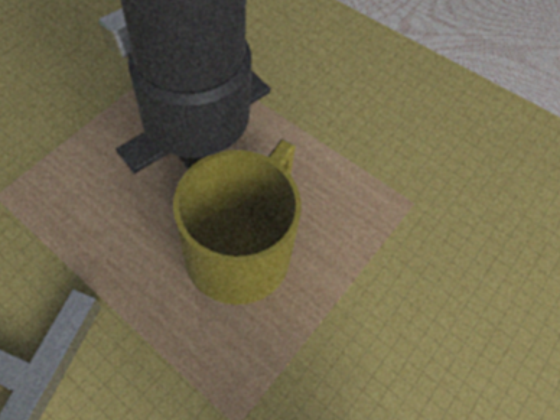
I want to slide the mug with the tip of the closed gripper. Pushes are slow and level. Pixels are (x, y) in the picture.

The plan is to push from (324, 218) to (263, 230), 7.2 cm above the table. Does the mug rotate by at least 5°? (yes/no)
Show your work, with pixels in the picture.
In the picture, it goes mostly left.
The center of mass is at (241, 228). Projected to the push's height, it's at (242, 200).
The push's line passes below the center of mass.
Pushing left, below the center of mass, turns it clockwise.
Answer: yes
